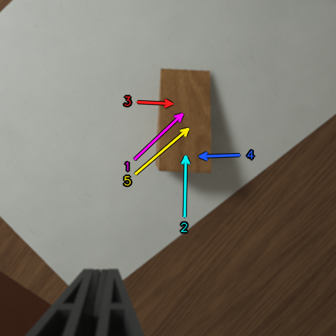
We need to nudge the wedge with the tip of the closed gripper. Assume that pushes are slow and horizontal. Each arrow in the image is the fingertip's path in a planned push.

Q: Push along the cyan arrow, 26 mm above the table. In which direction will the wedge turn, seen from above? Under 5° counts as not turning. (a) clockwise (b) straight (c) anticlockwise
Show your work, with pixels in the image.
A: The push goes from [184, 216] to [185, 156].
In the image, it goes mostly up.
The center of mass is at [182, 133].
The push's line passes through the center of mass.
Pushing up, through the center of mass, slides it with almost no turn.
Answer: b
